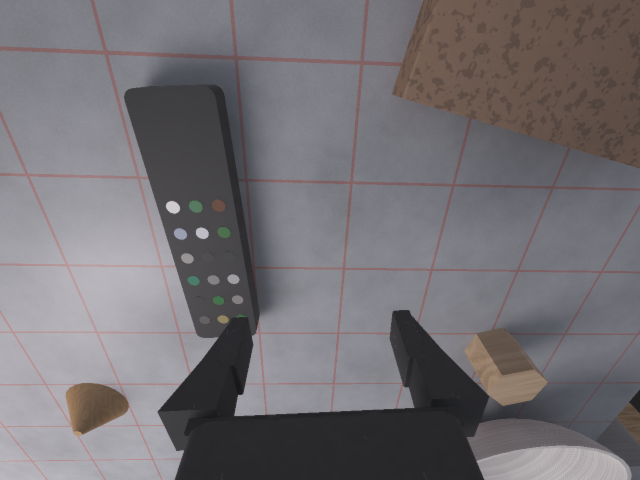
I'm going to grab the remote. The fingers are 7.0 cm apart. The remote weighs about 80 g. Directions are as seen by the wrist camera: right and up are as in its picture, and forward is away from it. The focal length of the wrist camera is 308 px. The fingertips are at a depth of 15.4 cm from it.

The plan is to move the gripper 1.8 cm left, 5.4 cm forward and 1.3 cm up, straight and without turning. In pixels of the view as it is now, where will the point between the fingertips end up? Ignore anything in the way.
[293, 286]

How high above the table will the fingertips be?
0.2 cm

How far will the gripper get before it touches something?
About 4.3 cm
